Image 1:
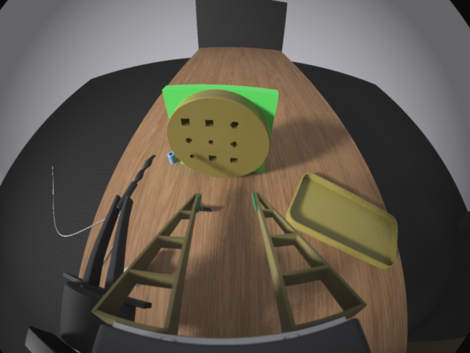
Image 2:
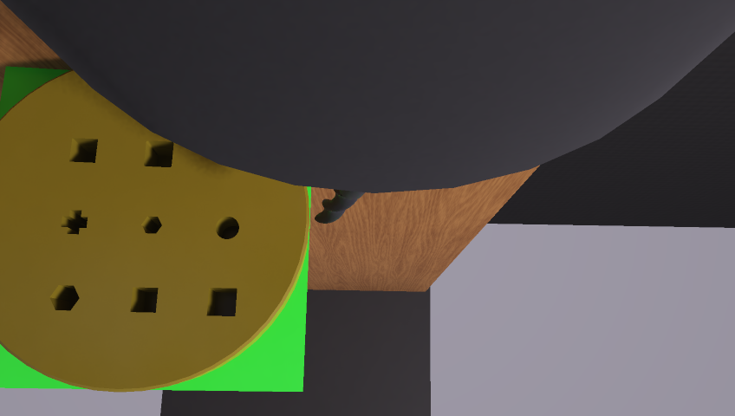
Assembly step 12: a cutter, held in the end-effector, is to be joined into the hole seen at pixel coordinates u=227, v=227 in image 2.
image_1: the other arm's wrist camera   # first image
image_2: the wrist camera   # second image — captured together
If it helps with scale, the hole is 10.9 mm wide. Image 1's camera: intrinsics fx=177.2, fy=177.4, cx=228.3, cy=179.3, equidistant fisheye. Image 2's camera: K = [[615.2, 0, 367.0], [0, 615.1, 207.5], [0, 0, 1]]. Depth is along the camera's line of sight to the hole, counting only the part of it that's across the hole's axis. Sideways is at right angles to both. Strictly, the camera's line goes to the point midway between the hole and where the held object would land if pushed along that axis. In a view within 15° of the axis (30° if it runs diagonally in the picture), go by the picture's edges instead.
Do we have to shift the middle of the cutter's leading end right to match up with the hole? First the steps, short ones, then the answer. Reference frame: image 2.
Leading end at (325, 215), hole at (227, 227)
Gap along the axis ≈ 37.4 mm
Pushed straight in, it lands at (322, 232)
Its miss has a component of 95.2 px right
Scale that way ≈ 2.12 px/mm
Offset = 95.2 / 2.12 = 44.9 mm
Answer: No
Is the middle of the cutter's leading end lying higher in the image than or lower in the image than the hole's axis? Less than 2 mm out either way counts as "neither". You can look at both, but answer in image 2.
neither
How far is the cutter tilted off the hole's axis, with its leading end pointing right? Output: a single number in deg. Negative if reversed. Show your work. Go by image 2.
Leading end at (325, 215)
30 mm back along its center line: (339, 200)
If it were straight, that would be at (328, 198)
The difference has a component of 10.9 px right
At about 2.68 px/mm, that's 10.9 / 2.68 = 4.1 mm
Its tail end leans asin(4.1 / 30) = 8° that way, so its leading end points left
Answer: -8
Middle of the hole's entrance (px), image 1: (189, 140)
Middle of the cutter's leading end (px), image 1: (153, 155)
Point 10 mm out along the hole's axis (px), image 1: (187, 145)
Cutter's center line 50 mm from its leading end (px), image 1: (135, 182)
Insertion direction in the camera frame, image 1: [0.14, -0.79, 0.59]
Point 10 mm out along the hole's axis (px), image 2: (224, 223)
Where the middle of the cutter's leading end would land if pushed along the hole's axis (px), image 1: (163, 139)
